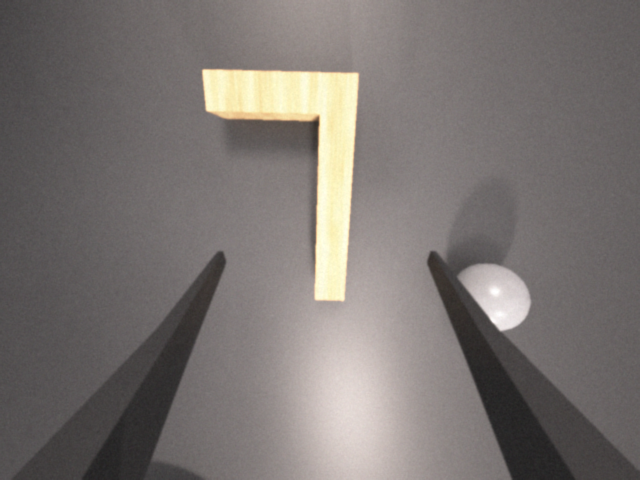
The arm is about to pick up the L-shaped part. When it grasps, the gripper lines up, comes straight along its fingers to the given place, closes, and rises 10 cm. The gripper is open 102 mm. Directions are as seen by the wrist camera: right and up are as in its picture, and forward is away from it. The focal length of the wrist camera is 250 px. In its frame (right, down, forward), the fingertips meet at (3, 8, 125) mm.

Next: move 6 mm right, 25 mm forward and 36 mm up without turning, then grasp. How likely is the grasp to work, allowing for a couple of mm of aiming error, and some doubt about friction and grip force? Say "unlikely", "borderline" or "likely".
likely

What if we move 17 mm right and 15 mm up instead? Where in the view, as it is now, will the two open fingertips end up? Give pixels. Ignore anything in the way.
(257, 227) and (461, 226)

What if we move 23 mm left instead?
(178, 255) and (381, 255)

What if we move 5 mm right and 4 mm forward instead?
(236, 255) and (434, 255)

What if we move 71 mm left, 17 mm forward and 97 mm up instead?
(112, 84) and (289, 81)

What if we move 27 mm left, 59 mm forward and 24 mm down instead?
(218, 284) and (356, 284)

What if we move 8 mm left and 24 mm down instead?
(208, 304) and (411, 305)
